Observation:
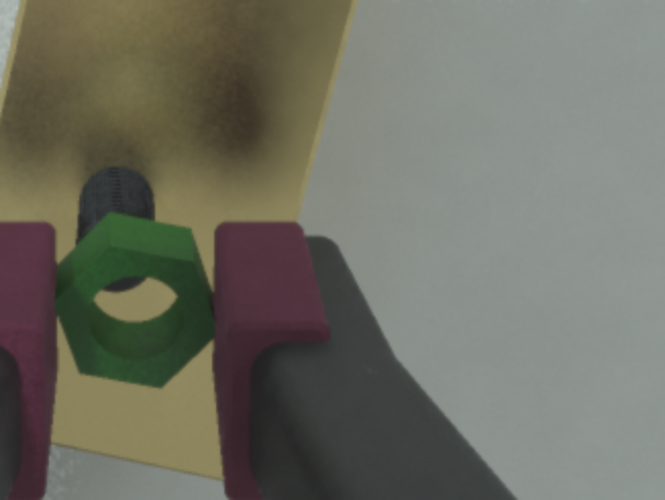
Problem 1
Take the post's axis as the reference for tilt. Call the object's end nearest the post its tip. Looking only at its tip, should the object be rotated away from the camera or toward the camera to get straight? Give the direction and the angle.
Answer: Away from the camera, 6.3°
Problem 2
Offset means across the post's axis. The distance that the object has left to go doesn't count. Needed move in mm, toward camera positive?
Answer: -1 mm
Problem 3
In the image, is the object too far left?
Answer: No
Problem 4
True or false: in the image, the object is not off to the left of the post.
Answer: True
